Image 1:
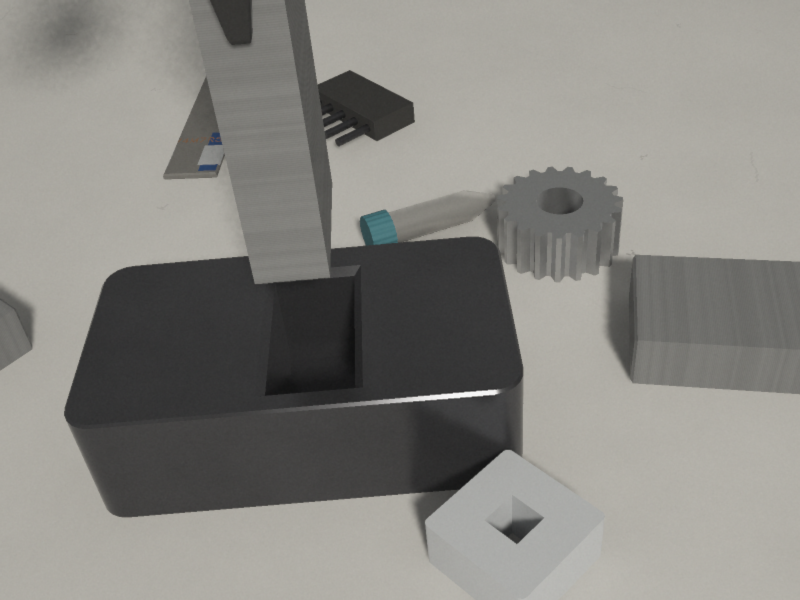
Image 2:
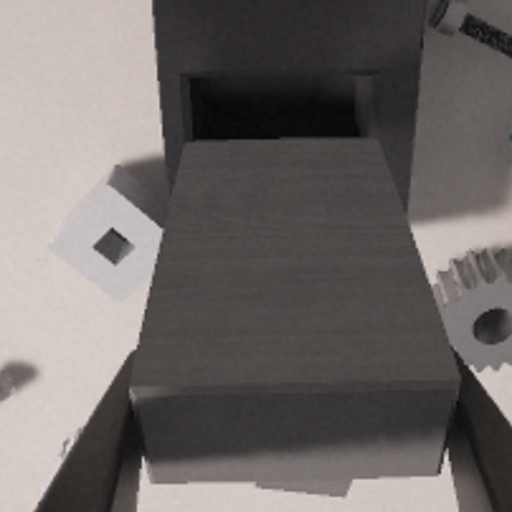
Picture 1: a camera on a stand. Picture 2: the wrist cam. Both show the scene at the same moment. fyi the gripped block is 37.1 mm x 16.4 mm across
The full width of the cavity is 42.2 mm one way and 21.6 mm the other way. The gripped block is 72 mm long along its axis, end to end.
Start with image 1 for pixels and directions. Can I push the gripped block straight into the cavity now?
Yes. It's lined up and straight, so guide it straight in.
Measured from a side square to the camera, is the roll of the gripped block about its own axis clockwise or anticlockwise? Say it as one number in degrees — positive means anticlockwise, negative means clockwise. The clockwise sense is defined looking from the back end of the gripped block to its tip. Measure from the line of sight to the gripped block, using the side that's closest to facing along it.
-8.6
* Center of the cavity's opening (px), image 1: [311, 326]
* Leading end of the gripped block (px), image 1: [296, 232]
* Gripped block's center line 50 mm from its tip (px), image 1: [258, 29]
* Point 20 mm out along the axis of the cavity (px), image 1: [299, 264]
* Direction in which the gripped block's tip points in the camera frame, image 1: [0.08, 0.76, 0.65]
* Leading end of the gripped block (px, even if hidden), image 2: [281, 175]
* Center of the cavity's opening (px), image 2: [281, 120]
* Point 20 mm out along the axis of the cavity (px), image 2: [282, 153]
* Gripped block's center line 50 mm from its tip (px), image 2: [290, 326]
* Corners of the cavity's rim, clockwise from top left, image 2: [188, 80], [373, 78], [368, 161], [194, 164]
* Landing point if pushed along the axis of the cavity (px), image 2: [279, 123]
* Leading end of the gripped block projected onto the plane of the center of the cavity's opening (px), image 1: [314, 326]
